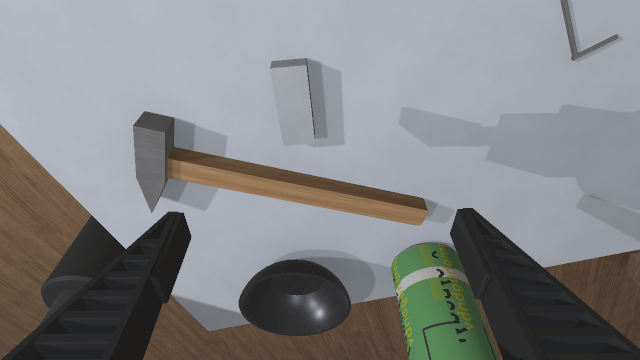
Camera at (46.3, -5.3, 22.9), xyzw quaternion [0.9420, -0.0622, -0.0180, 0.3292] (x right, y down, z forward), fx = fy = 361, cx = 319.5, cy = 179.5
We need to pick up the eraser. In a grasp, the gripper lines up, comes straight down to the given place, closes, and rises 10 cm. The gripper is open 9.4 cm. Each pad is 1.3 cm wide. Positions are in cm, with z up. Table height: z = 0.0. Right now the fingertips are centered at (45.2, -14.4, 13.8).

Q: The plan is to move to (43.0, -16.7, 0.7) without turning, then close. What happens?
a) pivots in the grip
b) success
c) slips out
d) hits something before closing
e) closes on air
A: b
